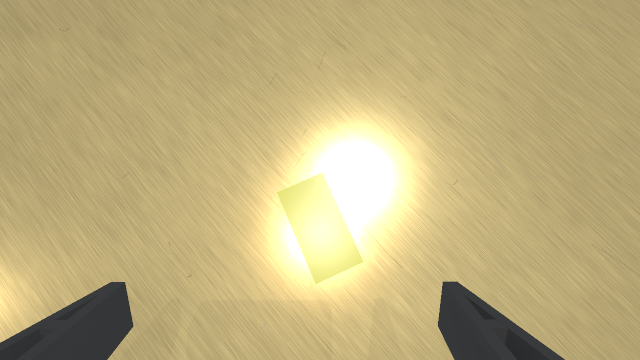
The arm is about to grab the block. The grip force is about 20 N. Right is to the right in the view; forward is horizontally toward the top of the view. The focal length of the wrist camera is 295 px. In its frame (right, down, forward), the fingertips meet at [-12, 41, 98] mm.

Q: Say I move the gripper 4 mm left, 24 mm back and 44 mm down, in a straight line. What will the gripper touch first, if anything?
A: Nothing

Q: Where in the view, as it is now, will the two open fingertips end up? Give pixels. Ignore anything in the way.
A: [174, 336] and [396, 335]

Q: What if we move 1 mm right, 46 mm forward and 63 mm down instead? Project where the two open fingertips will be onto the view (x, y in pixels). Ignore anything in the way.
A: [210, 193] and [391, 192]

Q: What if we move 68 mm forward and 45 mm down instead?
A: [199, 148] and [396, 147]

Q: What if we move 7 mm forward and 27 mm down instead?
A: [171, 272] and [413, 271]

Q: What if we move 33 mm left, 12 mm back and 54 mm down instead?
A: [128, 305] and [333, 305]
